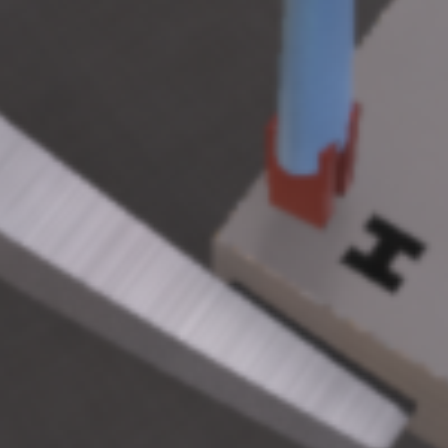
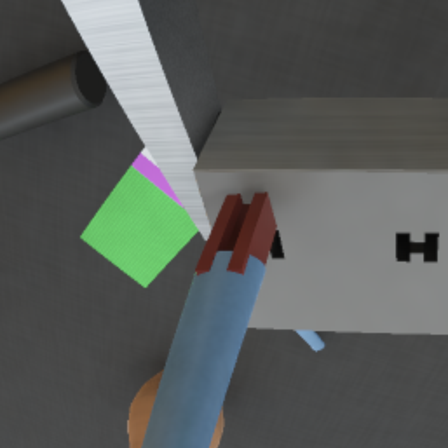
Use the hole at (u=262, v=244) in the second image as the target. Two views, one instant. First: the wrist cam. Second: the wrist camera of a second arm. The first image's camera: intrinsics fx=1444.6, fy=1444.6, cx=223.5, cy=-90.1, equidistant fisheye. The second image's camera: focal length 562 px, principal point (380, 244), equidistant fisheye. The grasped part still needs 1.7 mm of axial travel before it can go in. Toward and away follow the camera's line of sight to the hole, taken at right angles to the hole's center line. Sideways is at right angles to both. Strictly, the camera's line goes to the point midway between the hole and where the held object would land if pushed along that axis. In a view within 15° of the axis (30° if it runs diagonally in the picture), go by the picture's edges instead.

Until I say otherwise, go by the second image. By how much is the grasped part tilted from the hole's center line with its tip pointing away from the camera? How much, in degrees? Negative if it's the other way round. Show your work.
If it were straight, the grasped part would be seen about 45° from end-on
It's seen about 41° from end-on
Its tail end leans 45 - 41 = 4° towards the camera, so its tip points away from the camera
Final answer: 4
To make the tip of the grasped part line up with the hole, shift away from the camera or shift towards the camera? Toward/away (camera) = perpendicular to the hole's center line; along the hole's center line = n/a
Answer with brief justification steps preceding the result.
The second image: tip at (252, 209), hole at (262, 244)
The first image: tip at (310, 193), hole at (383, 253)
Let g be the gap along the axis, d the offset away from the second image's camera, and s the offset to the right in the second image
s ≈ -2.6 mm
In the second image it looks -3.9 mm out along the axis: 0.74 g + 0.67 d + 0.01 s = -3.9
In the first image it looks 3.1 mm out along the axis: 0.4 g - 0.56 d + 0.72 s = 3.1
Solving: g = 1.7 mm, d = -7.7 mm
Final answer: Away
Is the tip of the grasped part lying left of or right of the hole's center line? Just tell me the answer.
Left
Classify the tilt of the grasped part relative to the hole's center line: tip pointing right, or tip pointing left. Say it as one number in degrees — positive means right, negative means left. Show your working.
Tip at (252, 209)
30 mm back along its center line: (183, 417)
If it were straight, that would be at (190, 426)
The difference has a component of 8.1 px left
At about 10.78 px/mm, that's 8.1 / 10.78 = 0.8 mm
Its tail end leans asin(0.8 / 30) = 2° that way, so its tip points right
Final answer: 2
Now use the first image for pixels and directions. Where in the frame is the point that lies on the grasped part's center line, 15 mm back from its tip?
(314, 106)
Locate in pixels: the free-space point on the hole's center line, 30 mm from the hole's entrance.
(435, 84)
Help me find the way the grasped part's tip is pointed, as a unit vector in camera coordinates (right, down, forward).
[0.03, 0.62, 0.79]
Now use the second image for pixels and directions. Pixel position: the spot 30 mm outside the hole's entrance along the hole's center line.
(211, 445)
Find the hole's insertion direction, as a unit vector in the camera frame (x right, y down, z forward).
[0.05, -0.71, 0.70]
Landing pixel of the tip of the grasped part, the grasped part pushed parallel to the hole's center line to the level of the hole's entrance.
(255, 200)
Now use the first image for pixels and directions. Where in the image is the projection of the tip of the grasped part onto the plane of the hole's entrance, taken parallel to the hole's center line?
(309, 201)
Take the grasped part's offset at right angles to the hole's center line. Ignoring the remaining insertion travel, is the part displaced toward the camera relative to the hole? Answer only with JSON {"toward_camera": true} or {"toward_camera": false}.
{"toward_camera": false}
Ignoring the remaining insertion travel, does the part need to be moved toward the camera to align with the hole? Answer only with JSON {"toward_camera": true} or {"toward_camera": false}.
{"toward_camera": true}
